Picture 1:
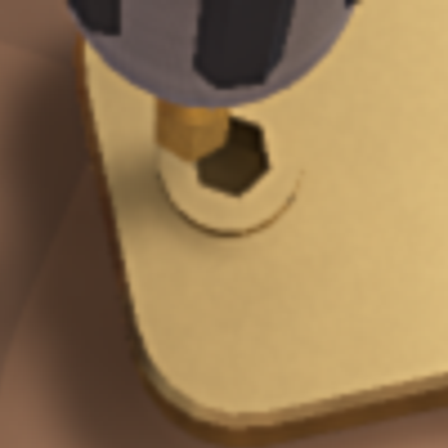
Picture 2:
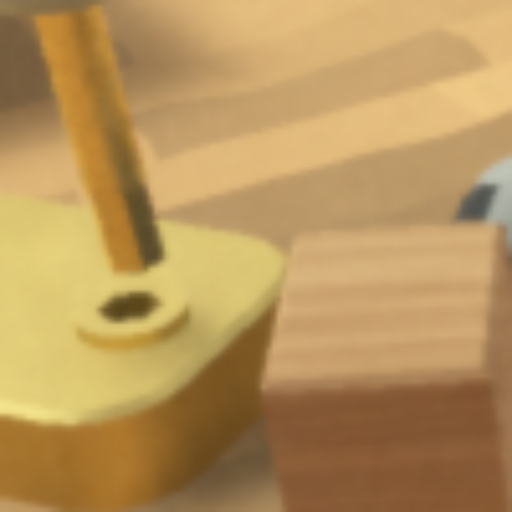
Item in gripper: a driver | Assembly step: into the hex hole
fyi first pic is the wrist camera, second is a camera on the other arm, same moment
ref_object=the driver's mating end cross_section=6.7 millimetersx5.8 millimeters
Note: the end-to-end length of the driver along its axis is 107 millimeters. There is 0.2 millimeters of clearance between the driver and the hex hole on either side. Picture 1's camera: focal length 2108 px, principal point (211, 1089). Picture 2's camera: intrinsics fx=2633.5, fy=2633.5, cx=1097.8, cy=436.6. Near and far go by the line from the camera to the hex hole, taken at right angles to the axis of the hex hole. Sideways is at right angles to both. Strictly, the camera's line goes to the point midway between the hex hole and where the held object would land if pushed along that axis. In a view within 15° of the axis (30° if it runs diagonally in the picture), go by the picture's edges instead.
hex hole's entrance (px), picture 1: (230, 155)
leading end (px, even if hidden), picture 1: (189, 123)
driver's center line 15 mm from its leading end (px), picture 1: (197, 57)
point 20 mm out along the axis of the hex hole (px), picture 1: (232, 76)
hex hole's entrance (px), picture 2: (129, 306)
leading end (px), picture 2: (137, 262)
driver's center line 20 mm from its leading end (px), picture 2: (91, 98)
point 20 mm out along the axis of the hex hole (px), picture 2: (94, 148)
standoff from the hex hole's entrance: 7.0 mm
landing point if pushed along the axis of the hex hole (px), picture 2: (149, 316)
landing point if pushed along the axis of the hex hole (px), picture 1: (190, 148)
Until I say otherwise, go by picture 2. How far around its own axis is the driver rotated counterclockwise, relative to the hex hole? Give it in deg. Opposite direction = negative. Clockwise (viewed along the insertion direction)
-12
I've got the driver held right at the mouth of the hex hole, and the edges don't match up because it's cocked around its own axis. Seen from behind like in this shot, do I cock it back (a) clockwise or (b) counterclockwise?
b
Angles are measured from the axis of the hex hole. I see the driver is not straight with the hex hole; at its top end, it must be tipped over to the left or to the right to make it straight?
It must be tipped to the right.
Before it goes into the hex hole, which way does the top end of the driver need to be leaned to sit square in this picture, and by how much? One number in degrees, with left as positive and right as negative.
-3°
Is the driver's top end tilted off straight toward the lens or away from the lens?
Away from the lens, 2 degrees.
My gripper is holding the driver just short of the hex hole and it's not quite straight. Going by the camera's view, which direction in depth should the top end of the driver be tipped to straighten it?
Toward the camera
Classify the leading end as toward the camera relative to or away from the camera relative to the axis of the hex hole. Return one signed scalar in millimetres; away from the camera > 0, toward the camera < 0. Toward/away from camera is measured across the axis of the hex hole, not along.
-3.0
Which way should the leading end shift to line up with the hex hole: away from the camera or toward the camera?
away
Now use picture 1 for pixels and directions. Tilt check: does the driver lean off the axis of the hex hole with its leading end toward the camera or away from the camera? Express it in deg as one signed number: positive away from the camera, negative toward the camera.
-1
